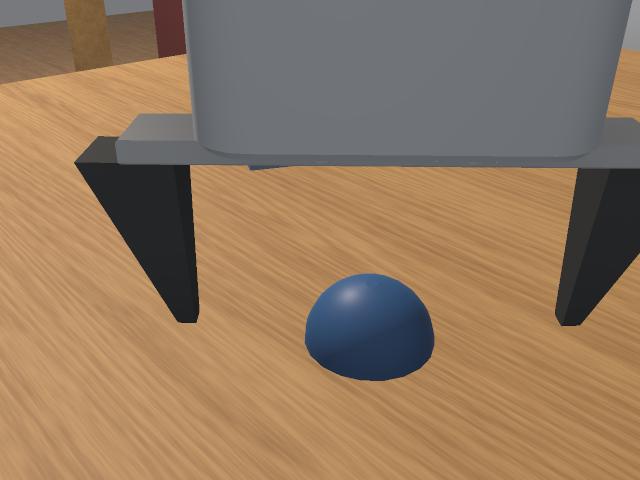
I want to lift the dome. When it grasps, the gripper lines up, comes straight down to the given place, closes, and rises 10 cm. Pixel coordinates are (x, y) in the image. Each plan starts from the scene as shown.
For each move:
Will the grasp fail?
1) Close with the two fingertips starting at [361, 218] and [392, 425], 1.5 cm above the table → Yes
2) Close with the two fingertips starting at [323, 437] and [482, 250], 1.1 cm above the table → Yes
